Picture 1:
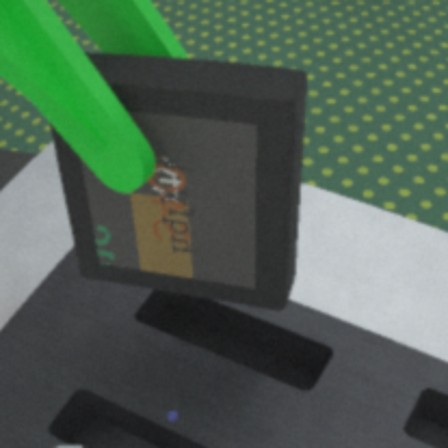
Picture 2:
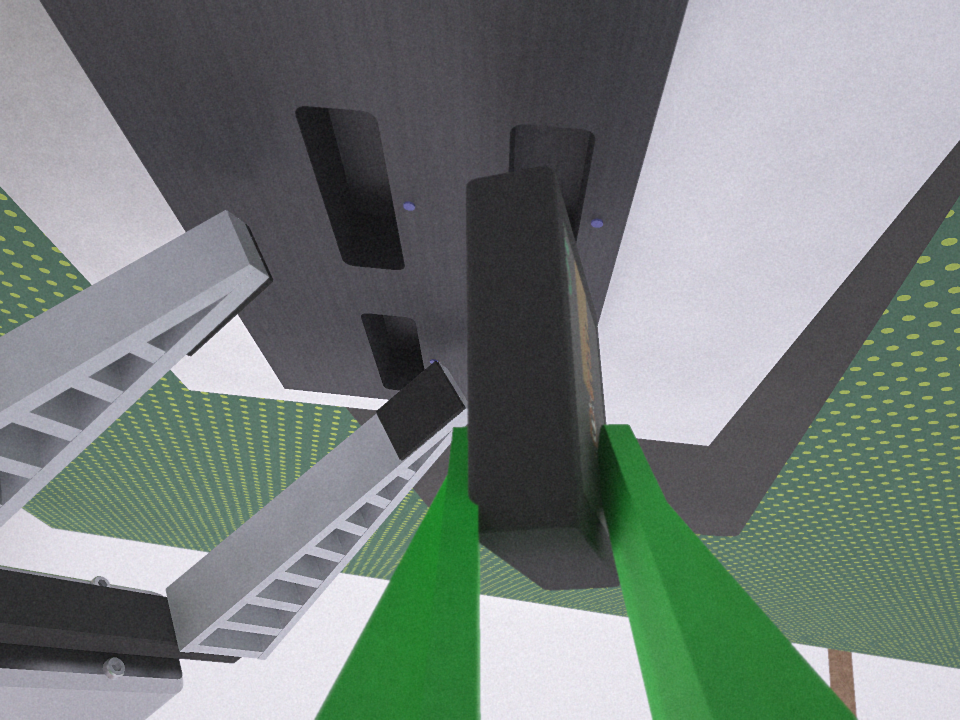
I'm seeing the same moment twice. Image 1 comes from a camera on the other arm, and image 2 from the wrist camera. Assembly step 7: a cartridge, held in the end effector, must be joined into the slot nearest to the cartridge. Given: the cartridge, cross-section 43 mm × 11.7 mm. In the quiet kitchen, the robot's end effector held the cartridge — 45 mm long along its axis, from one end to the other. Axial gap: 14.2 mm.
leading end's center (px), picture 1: (186, 274)
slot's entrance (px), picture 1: (230, 332)
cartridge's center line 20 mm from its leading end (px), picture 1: (179, 194)
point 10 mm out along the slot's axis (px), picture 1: (226, 303)
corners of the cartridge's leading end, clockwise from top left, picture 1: (100, 242), (297, 273), (284, 313), (77, 277)
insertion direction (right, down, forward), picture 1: [0.04, 0.52, 0.85]
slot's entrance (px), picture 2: (543, 217)
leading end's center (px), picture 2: (540, 260)
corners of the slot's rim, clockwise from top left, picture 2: (510, 123), (597, 130), (568, 286), (504, 280)
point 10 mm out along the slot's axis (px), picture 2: (538, 267)
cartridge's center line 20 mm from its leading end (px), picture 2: (547, 382)
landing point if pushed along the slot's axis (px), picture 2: (548, 184)
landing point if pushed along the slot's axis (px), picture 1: (195, 318)
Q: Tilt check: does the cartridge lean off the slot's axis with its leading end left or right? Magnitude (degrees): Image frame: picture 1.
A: 5° left
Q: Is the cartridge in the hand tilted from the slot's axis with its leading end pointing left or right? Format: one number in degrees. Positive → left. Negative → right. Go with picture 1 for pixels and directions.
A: 5
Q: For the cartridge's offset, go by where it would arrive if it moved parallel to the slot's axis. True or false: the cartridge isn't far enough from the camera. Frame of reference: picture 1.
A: False
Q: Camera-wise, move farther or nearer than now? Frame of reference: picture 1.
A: Nearer
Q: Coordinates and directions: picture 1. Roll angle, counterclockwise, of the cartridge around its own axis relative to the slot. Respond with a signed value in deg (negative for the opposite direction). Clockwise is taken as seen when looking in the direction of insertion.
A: 15
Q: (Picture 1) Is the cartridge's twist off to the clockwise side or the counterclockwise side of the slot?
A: counterclockwise
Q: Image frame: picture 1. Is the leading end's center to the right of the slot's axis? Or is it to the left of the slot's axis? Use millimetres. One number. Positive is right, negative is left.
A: -6.9
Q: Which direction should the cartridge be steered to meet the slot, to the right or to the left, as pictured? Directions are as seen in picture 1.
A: It should be steered to the right.
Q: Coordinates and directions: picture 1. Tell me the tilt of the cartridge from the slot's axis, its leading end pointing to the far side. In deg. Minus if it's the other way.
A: -6
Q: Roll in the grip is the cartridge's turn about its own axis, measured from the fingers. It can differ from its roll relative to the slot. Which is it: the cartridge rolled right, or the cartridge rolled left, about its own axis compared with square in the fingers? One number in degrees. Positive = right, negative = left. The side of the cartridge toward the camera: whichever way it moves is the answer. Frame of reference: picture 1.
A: 15
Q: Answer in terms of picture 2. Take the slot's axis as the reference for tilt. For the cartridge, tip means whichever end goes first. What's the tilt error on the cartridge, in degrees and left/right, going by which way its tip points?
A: 8° left
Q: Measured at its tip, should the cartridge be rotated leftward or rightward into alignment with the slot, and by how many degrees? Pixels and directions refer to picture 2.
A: Rightward, 8°
